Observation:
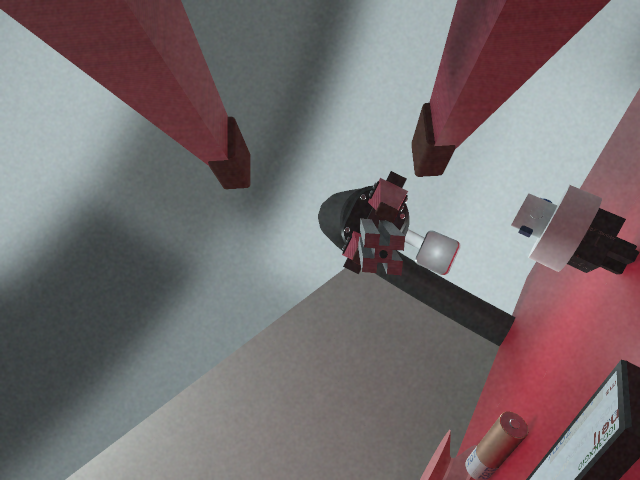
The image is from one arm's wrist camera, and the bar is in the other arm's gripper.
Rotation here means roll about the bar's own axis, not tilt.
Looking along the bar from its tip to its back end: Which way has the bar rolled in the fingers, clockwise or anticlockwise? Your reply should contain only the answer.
Anticlockwise

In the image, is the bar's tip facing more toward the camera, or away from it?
Toward

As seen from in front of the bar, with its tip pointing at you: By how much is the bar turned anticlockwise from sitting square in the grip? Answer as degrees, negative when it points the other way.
21

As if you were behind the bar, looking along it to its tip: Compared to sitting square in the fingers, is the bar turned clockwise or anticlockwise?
Clockwise
